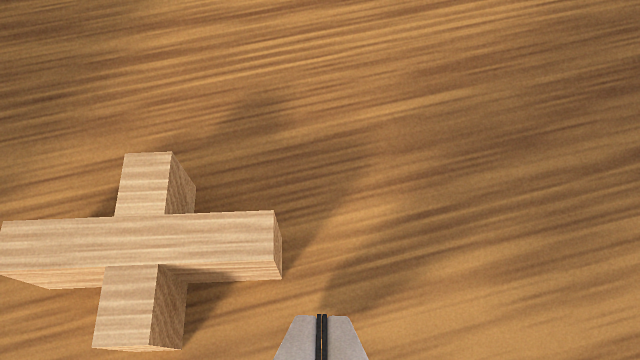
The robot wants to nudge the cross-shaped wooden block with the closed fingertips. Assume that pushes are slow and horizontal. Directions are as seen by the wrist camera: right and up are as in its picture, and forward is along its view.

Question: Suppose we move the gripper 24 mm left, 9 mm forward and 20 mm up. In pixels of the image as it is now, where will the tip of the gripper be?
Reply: (249, 256)

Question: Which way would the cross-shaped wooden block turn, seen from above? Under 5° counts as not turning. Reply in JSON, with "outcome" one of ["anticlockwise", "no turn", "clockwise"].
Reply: {"outcome": "anticlockwise"}

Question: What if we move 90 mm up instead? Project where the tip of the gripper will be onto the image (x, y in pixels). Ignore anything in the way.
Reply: (321, 38)

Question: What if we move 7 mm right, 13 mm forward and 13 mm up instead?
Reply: (342, 273)

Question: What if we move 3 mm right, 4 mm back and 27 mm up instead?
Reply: (330, 243)
